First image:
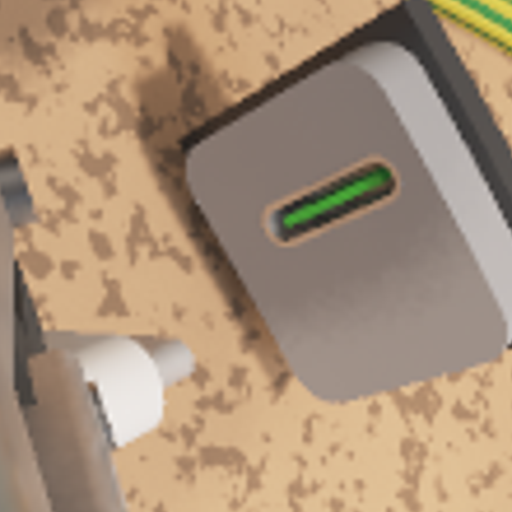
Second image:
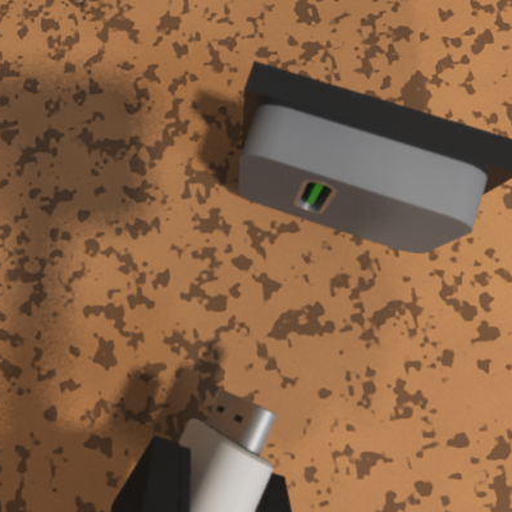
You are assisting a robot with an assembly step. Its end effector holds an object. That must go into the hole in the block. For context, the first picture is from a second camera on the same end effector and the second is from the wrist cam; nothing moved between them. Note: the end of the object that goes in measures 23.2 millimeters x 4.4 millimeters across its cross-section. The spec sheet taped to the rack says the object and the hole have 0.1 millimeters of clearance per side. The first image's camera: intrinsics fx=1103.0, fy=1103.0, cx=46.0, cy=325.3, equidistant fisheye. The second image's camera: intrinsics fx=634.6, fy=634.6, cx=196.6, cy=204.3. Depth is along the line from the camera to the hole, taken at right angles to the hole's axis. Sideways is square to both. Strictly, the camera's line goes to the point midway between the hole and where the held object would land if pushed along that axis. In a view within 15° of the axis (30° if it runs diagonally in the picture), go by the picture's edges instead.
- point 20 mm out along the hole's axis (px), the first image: x=236, y=267
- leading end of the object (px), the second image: x=247, y=401
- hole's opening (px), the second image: x=313, y=197
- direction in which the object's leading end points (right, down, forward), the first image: [0.71, -0.31, 0.63]
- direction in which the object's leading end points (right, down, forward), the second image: [0.45, -0.85, 0.26]
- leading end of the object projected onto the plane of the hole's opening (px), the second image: x=313, y=199
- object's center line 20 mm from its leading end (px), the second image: x=198, y=505
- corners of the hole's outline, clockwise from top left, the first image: x=263, y=215, x=381, y=157, x=400, y=190, x=279, y=245
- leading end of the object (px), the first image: x=112, y=352

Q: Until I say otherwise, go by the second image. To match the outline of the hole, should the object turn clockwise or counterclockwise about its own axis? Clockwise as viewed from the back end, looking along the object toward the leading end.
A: counterclockwise

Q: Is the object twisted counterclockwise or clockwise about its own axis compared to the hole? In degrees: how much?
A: clockwise, 19.1 degrees
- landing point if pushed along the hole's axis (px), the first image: x=321, y=207
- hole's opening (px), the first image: x=328, y=203

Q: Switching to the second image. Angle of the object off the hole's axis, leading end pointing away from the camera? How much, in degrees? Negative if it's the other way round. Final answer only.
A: 6.4

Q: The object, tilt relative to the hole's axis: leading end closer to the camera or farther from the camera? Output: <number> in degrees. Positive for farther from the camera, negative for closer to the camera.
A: 6.4
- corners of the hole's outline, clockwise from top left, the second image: x=308, y=179, x=334, y=188, x=317, y=212, x=296, y=205

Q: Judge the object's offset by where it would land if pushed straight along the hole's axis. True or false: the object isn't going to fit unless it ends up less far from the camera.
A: True

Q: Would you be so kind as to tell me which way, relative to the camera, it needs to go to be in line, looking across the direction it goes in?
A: Toward the camera
